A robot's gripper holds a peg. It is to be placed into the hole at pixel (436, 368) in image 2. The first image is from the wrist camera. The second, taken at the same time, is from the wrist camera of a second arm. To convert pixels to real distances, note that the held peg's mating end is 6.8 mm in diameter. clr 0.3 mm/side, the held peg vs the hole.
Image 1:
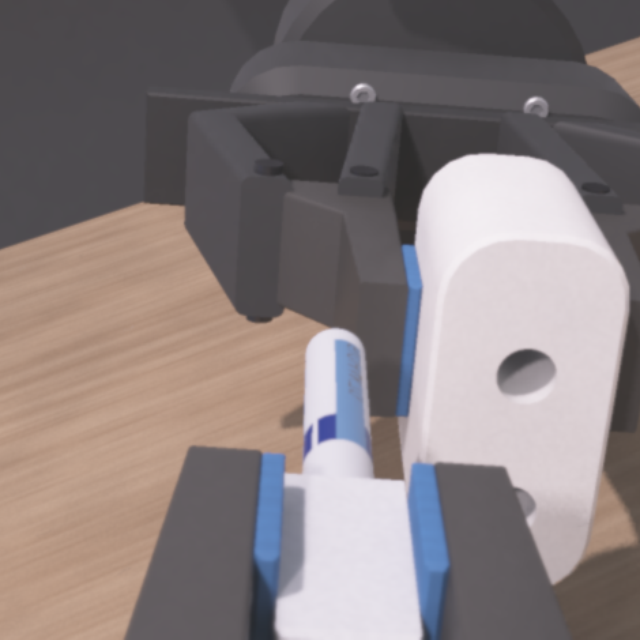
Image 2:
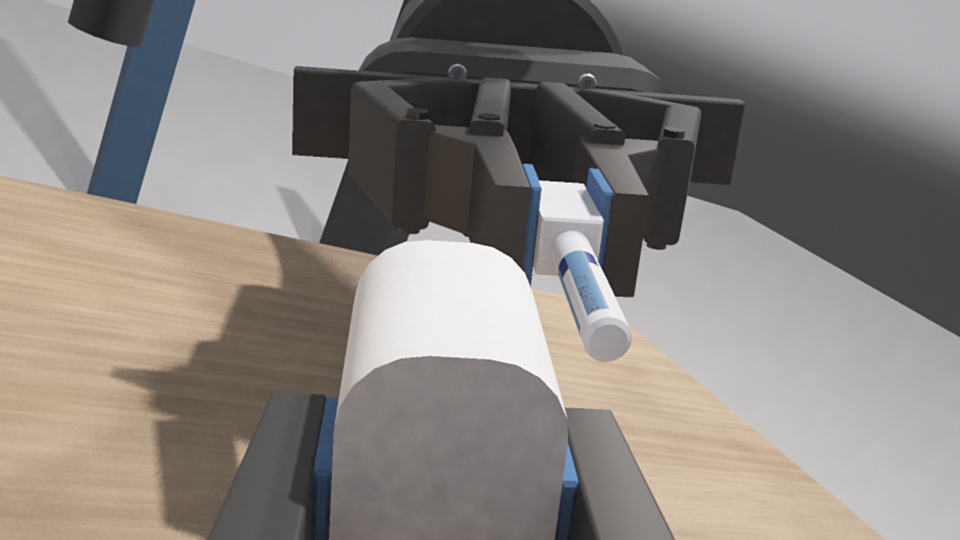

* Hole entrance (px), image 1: (526, 376)
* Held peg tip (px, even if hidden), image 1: (335, 353)
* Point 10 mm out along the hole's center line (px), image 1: (539, 414)
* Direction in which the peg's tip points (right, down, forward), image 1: [-0.02, -0.36, 0.93]
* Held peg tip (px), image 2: (608, 342)
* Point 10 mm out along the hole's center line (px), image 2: (435, 336)
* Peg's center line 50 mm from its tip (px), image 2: (560, 225)
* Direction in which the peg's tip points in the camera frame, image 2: [0.06, 0.36, -0.93]
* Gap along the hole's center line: 4.2 mm
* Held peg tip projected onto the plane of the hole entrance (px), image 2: (614, 355)
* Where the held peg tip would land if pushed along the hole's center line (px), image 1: (334, 338)
